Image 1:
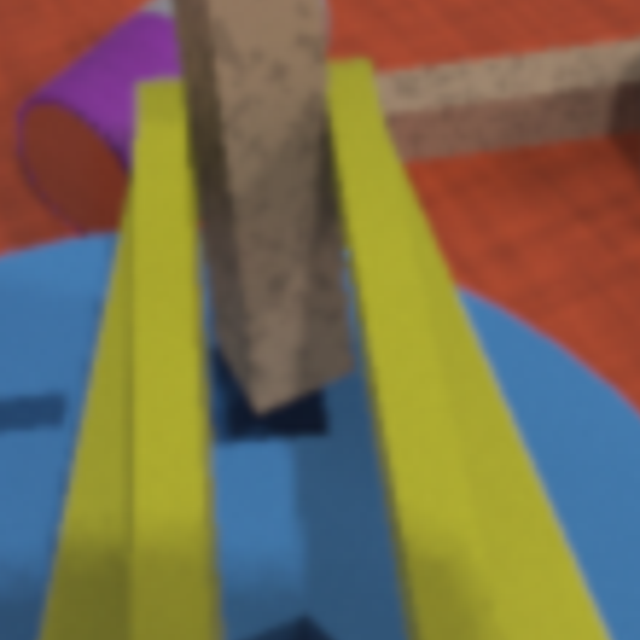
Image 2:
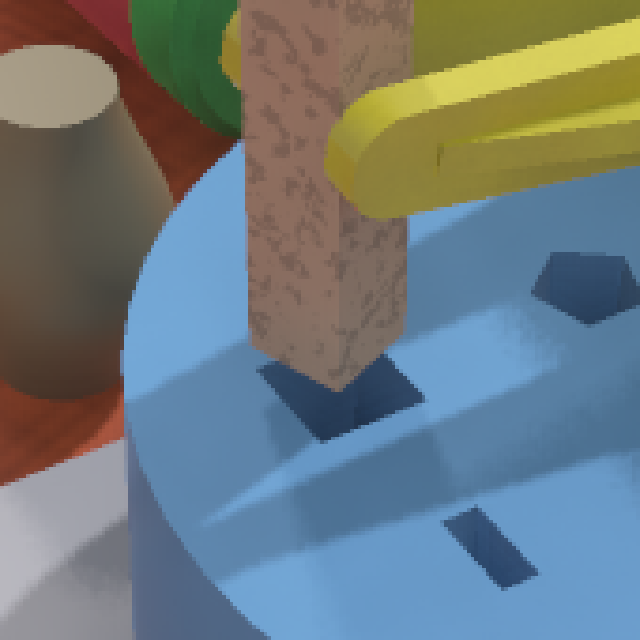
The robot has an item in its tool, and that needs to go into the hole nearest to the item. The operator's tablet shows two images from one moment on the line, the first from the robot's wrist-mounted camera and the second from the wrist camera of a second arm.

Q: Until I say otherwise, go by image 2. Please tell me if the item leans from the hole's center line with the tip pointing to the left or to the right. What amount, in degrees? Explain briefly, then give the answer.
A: Tip at (327,344)
30 mm back along its center line: (327,72)
If it were straight, that would be at (338,68)
The difference has a component of 10.7 px to the left
At about 12.32 px/mm, that's 10.7 / 12.32 = 0.9 mm
Its back end leans asin(0.9 / 30) = 2° that way, so its tip points to the right
Answer: 2° right

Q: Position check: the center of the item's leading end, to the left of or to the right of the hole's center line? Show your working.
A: Tip at (327,344), hole at (341,384)
Gap along the axis ≈ 3.2 mm
Pushed straight in, it lands at (326,371)
Its miss has a component of 14.8 px to the left
Scale that way ≈ 11.1 px/mm
Offset = 14.8 / 11.1 = 1.3 mm
Answer: Left

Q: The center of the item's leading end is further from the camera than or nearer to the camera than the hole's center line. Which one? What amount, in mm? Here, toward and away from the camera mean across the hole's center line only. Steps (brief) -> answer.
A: Image 2: tip at (327,344), hole at (341,384)
Image 1: tip at (284,360), hole at (264,389)
Let g be the gap along the axis, d the offset away from image 2's camera, and s the offset to the right in image 2
s ≈ -1.3 mm
In image 2 it looks 3.5 mm out along the axis: 0.74 g + 0.67 d = 3.5
In image 1 it looks 2.2 mm out along the axis: 0.67 g - 0.42 d - 0.61 s = 2.2
Solving: g = 3.2 mm, d = 1.7 mm
Answer: 1.7 mm further

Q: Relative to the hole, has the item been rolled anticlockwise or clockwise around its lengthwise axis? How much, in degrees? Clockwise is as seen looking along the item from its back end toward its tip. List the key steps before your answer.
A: Across its tip, its midline runs from (290,325) to (365,364)
Matched to the hole, that would run from (303,317) to (353,372)
So it's rolled about 21° anticlockwise
Answer: 21° anticlockwise

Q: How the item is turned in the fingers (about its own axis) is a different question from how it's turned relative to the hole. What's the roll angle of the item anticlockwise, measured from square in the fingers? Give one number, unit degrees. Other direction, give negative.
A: 21
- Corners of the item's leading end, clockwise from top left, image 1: (224,345), (304,313), (345,375), (262,410)
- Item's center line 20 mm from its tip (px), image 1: (264,186)
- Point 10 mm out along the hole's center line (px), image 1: (255,308)
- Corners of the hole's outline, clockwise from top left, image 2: (255,369), (360,328), (427,400), (321,443)
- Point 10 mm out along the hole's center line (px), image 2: (344,299)
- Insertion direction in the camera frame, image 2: [-0.06, 0.71, 0.71]
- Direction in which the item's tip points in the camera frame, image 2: [-0.03, 0.69, 0.72]
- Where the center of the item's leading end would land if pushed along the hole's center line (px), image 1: (286,385)
